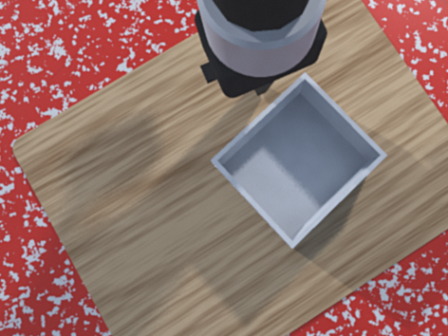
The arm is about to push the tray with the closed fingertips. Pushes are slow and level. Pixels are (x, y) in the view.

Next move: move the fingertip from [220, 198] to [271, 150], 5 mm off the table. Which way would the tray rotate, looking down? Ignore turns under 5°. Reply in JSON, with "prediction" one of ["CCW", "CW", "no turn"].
{"prediction": "CW"}
